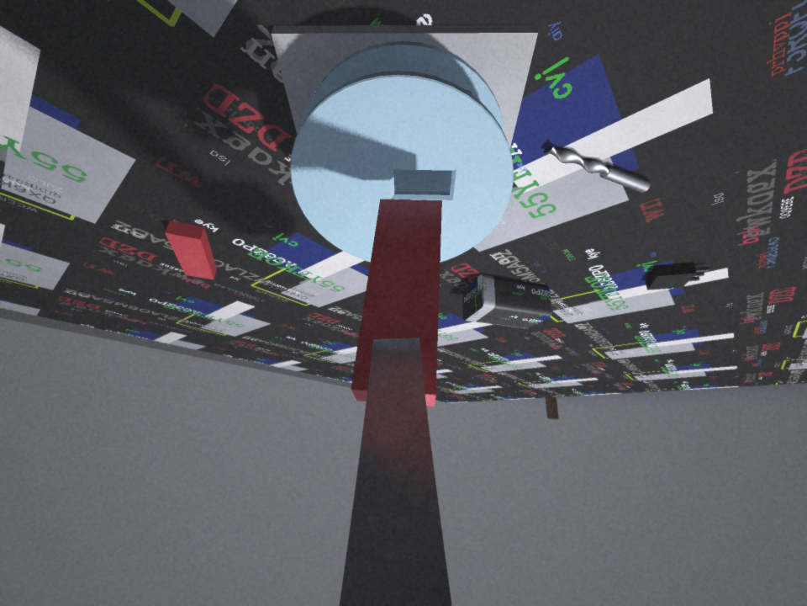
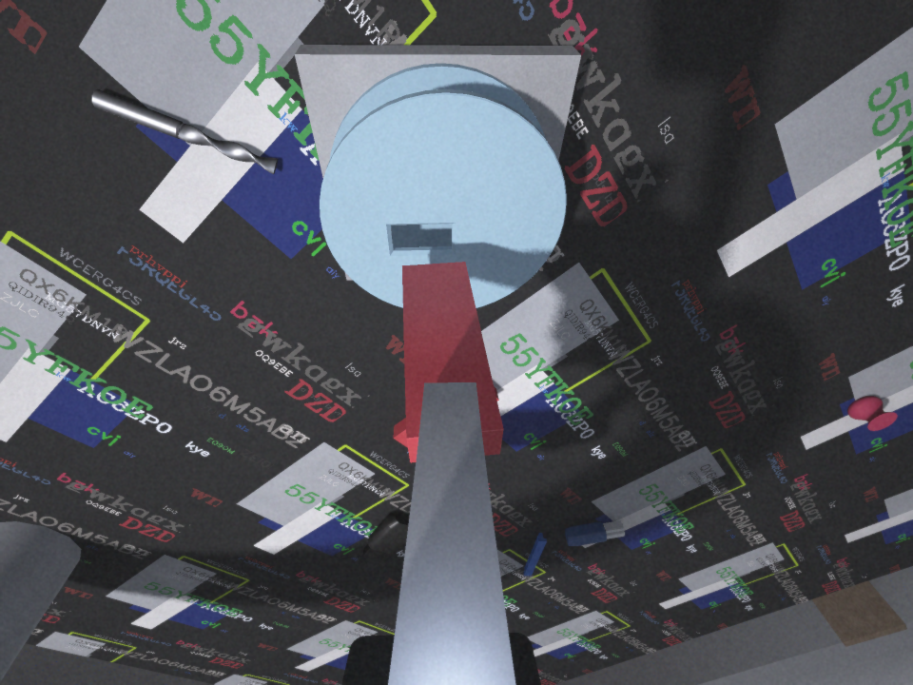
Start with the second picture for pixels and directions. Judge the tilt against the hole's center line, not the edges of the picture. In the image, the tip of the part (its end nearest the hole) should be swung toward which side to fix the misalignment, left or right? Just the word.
right
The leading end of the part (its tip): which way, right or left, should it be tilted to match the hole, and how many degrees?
Right, 2.0°
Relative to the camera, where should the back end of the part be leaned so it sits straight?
Away from the camera
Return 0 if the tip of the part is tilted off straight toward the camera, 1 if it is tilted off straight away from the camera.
1
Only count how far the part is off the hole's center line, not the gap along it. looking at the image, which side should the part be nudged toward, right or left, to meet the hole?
left
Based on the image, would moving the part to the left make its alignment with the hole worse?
No
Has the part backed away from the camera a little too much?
Yes
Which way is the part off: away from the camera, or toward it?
away
